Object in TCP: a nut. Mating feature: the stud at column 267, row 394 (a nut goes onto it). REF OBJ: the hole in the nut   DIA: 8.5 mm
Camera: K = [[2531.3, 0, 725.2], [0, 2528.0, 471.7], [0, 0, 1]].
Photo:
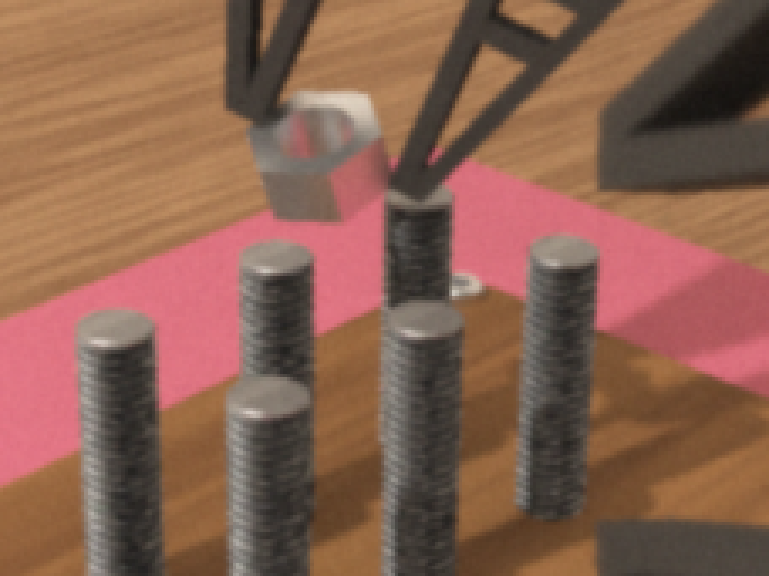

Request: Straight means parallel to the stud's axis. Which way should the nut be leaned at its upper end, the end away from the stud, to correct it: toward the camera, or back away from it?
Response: Back away from it
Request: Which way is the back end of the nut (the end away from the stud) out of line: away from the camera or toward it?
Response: Toward it
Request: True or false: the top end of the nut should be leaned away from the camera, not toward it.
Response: True
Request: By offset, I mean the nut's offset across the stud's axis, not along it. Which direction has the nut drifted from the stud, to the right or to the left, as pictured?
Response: It has drifted to the right.
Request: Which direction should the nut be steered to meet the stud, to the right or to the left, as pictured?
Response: It should be steered to the left.
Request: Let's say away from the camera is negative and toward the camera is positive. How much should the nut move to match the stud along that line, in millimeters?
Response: +33 mm
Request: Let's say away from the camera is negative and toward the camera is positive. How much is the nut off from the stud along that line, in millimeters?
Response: -33 mm
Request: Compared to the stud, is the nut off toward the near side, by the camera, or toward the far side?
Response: Toward the far side, 33 mm.
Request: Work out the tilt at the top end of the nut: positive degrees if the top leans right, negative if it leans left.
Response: -13°
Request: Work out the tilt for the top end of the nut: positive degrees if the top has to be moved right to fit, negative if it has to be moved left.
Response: +13°
